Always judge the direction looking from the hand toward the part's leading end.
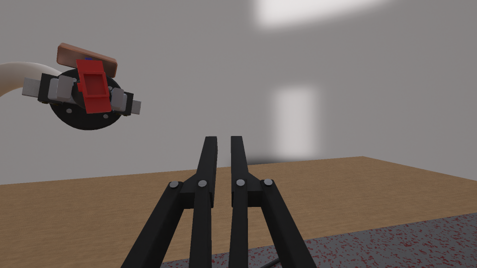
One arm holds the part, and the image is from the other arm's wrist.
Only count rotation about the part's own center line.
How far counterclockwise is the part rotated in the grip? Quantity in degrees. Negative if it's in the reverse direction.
-16
